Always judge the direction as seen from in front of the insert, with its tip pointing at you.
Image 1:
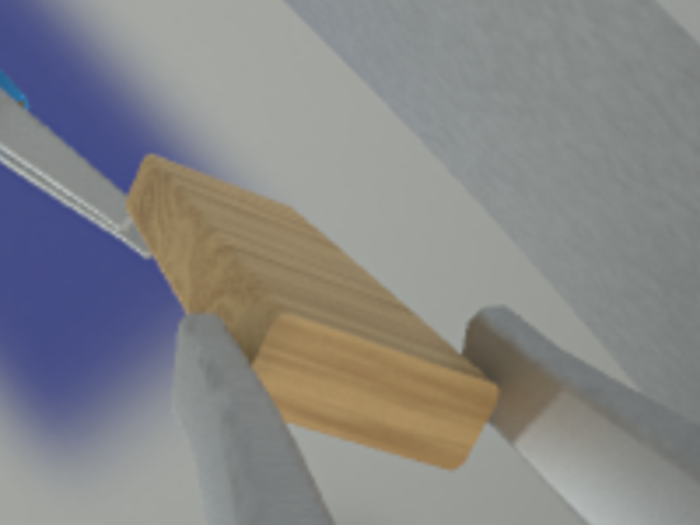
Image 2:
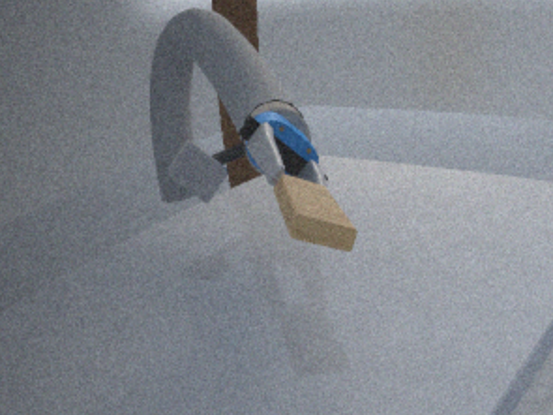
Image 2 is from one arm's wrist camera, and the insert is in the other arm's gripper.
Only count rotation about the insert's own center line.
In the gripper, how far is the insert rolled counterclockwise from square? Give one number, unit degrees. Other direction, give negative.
+19
